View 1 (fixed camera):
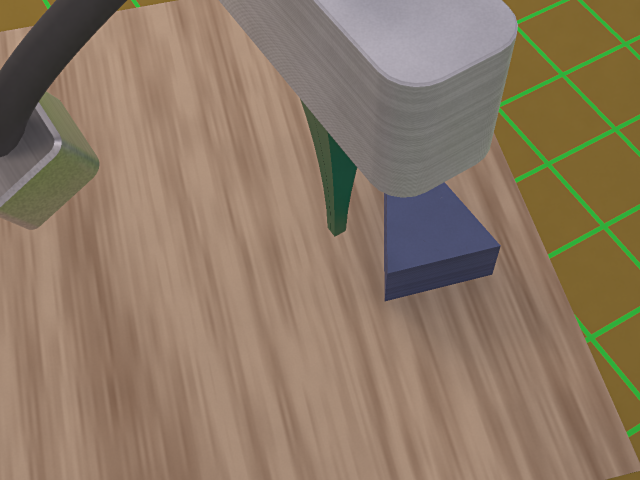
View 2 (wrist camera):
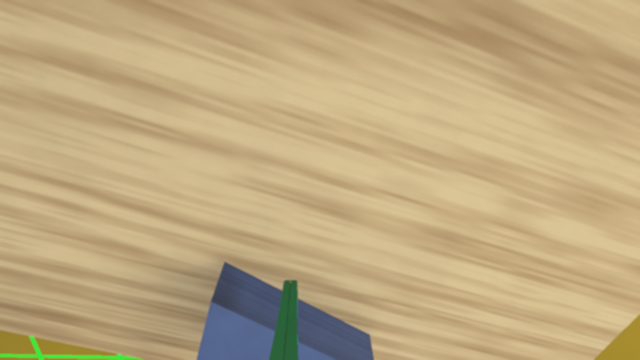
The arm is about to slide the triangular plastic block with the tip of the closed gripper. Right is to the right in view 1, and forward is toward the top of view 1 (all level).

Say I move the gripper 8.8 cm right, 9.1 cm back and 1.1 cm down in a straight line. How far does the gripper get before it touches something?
About 2.7 cm
